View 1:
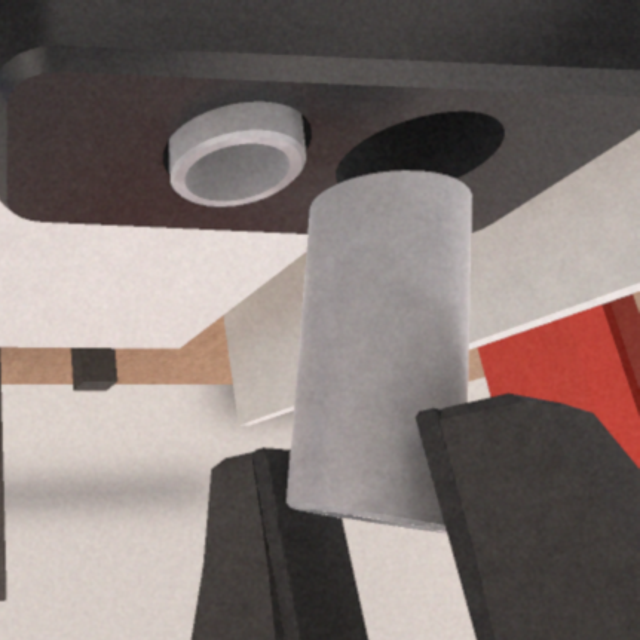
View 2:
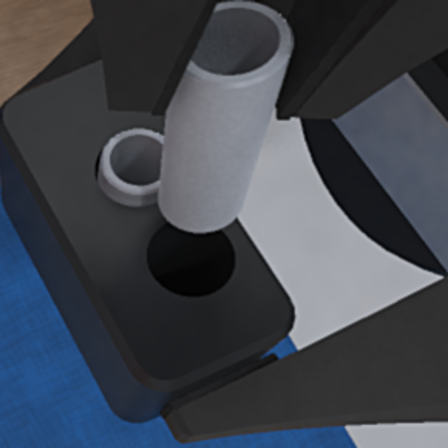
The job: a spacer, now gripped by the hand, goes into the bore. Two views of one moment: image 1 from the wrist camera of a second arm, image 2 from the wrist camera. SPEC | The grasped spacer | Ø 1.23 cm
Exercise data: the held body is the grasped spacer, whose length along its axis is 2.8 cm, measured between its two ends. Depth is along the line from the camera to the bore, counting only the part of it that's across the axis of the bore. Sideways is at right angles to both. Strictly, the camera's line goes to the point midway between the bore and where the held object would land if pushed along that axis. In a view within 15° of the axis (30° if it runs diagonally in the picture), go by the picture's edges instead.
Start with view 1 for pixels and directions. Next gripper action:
Tilt the spacer's back end 8.8 degrees right, pivoting on its tip. Shift the spacer 2.8 mm right and 5.5 mm to the far side. Then guide it straight in.
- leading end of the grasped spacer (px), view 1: [385, 207]
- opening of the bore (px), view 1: [414, 158]
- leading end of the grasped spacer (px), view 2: [200, 196]
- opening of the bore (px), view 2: [190, 257]
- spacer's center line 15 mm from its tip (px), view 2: [215, 125]
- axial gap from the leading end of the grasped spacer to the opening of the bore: 7.3 mm
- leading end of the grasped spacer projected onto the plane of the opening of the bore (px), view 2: [188, 221]
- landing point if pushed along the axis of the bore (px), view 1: [375, 138]
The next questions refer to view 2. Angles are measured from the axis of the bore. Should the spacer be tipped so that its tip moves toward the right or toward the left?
Its tip should move toward the left.
